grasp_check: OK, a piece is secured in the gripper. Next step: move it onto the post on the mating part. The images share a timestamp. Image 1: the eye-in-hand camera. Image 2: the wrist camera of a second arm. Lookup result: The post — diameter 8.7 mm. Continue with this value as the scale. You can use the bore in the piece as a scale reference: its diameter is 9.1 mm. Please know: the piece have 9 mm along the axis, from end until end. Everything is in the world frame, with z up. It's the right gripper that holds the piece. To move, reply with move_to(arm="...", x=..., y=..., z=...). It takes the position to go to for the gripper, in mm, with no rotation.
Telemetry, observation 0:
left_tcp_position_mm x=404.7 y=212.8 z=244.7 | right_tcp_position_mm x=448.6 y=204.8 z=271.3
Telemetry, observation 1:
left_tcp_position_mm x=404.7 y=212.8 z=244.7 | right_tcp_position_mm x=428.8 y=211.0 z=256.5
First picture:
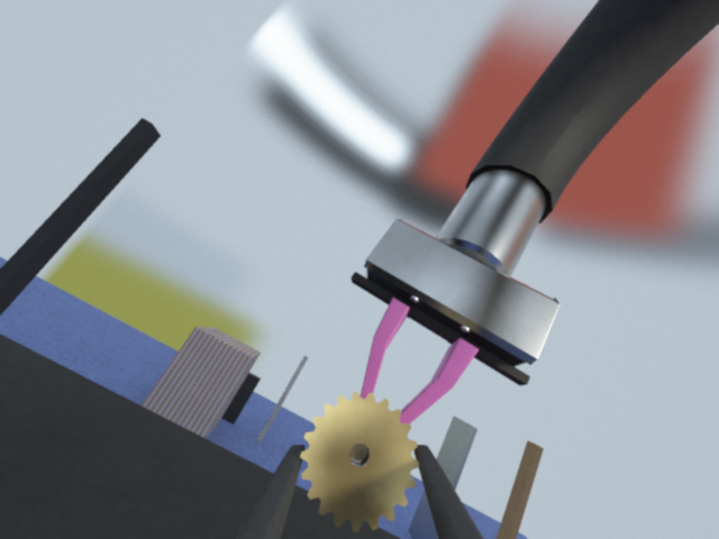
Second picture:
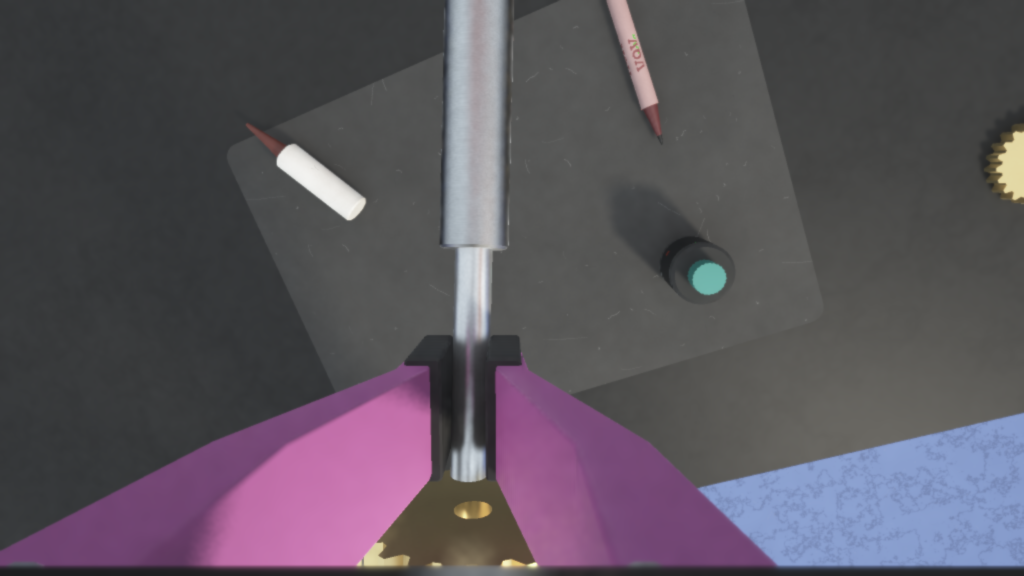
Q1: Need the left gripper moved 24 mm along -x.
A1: move_to(arm="left", x=380.7, y=212.8, z=244.7)
